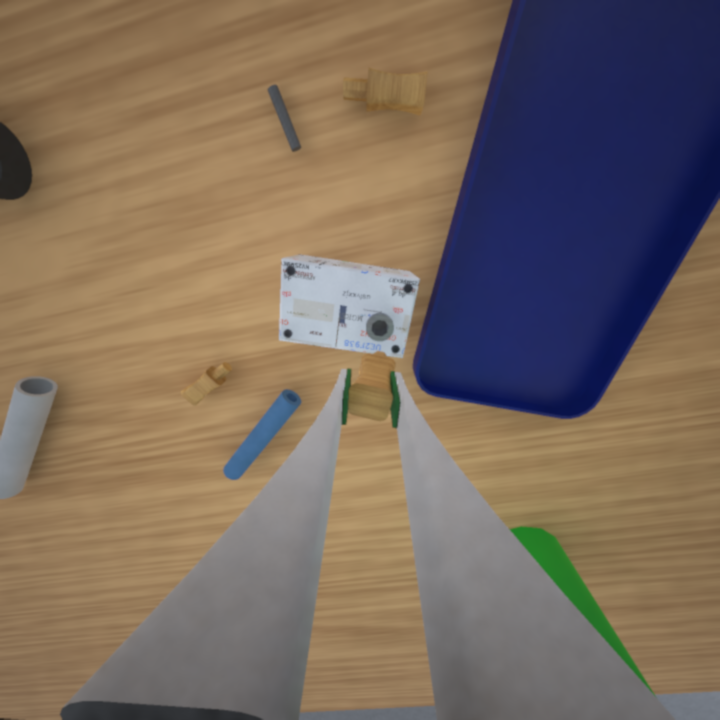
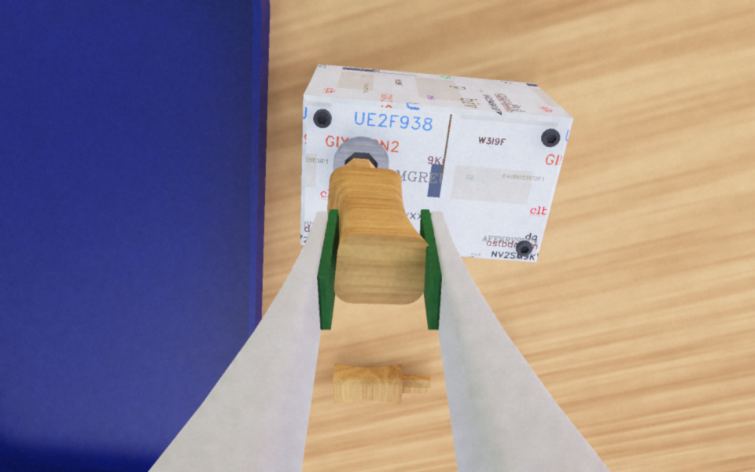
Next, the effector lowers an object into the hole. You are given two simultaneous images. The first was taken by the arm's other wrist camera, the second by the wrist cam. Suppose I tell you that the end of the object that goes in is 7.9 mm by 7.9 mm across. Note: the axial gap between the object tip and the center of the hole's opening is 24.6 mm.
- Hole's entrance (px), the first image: (379,328)
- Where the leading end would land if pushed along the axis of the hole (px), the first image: (378,341)
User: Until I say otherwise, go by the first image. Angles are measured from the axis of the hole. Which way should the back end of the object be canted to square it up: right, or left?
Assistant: It should be canted right.
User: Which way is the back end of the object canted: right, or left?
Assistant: It's canted left.
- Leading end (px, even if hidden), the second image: (359,174)
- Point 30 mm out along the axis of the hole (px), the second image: (357,215)
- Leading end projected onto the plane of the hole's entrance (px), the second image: (362,140)
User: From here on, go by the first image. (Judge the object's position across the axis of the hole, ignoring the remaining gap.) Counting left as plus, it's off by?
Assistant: 1.8 mm
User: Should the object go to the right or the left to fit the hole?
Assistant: It should go to the right.
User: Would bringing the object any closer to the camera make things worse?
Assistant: No
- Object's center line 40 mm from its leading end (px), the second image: (380,264)
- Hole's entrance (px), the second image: (360,168)
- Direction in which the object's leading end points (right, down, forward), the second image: [-0.12, -0.48, 0.87]
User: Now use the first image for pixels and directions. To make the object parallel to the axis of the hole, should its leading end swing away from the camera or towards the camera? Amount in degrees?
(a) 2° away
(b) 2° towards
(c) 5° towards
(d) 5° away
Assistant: b
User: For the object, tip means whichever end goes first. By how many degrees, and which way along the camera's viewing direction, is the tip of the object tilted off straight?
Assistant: 2° away from the camera
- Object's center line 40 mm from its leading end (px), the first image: (369,399)
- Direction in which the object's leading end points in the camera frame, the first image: [0.15, -0.37, 0.92]
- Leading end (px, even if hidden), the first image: (379,358)
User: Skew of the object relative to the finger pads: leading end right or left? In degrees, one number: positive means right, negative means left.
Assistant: +7
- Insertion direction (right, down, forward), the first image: [0.03, -0.39, 0.92]
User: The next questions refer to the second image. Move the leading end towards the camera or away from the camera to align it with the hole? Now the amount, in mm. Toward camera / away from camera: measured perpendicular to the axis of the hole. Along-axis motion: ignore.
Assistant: Away, 7.9 mm
